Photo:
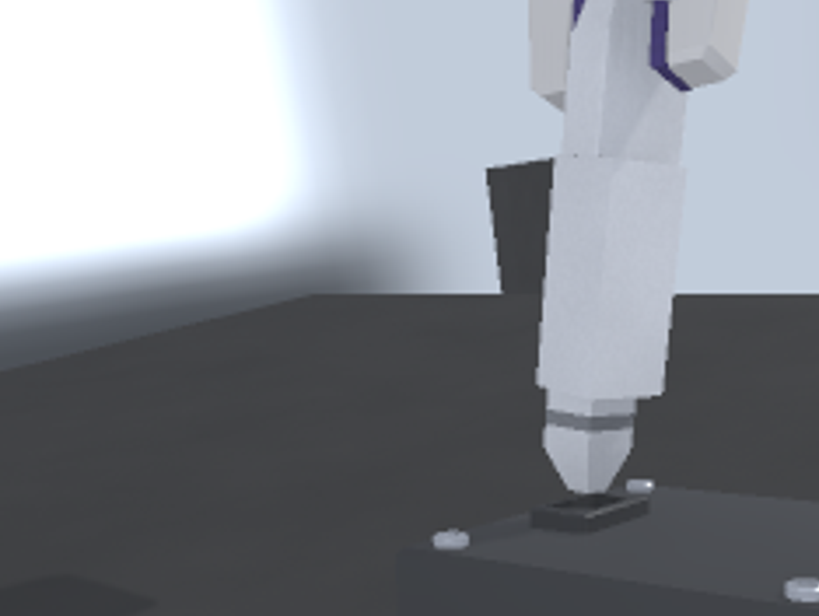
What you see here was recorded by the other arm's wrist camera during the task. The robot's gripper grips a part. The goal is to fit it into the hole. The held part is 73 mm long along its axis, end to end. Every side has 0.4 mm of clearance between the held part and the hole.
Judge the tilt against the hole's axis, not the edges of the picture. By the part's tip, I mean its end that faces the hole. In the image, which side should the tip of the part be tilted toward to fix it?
Right

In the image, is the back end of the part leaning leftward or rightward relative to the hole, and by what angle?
Rightward, 5.9°

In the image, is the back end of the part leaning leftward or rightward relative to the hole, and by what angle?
Rightward, 5.9°

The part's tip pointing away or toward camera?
away

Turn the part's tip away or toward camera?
toward

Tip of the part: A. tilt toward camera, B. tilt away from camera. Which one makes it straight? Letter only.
A
